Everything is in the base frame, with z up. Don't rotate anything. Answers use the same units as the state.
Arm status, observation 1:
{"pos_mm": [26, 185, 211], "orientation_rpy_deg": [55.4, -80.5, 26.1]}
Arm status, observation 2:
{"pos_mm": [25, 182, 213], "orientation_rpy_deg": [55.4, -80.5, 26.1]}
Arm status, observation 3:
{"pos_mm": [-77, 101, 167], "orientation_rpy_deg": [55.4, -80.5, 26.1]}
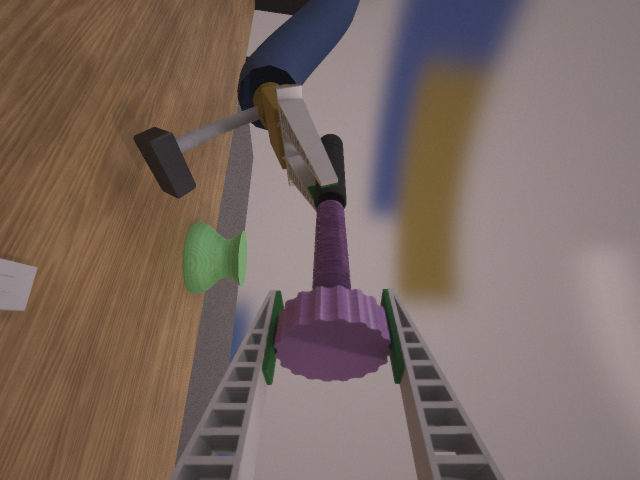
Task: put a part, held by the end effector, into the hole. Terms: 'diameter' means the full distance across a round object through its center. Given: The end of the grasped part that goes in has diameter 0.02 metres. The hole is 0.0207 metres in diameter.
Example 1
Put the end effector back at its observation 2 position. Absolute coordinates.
[25, 182, 213]
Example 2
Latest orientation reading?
[55.4, -80.5, 26.1]
